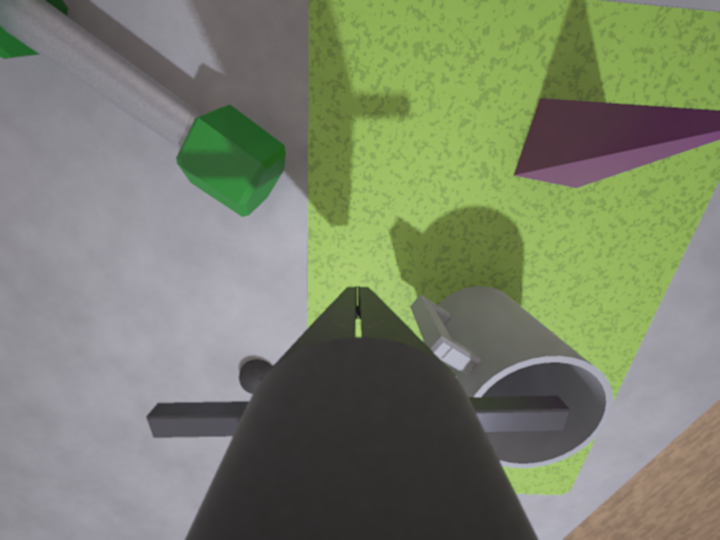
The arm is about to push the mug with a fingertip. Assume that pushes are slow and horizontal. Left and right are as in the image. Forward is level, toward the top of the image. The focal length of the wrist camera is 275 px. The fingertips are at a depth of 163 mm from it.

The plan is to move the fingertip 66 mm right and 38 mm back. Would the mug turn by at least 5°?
No.

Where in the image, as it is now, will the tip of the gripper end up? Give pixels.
(460, 348)

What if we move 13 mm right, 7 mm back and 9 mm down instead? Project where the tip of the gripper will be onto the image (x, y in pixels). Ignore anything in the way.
(377, 298)

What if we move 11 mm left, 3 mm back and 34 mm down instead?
(341, 279)
